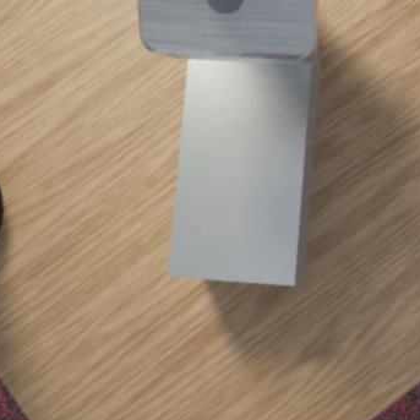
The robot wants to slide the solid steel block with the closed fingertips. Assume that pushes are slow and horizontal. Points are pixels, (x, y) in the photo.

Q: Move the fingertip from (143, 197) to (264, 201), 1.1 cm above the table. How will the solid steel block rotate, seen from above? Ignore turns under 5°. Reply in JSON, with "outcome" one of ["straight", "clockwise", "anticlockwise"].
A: {"outcome": "anticlockwise"}
